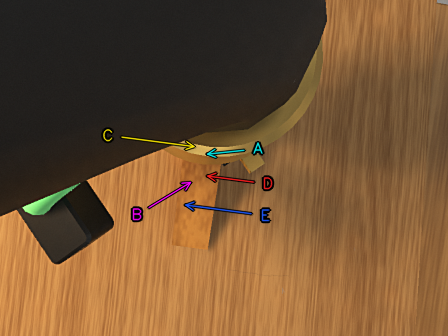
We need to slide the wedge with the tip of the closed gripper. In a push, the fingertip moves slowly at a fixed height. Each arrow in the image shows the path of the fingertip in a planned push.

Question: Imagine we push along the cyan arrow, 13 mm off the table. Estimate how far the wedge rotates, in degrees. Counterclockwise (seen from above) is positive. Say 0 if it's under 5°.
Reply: 27
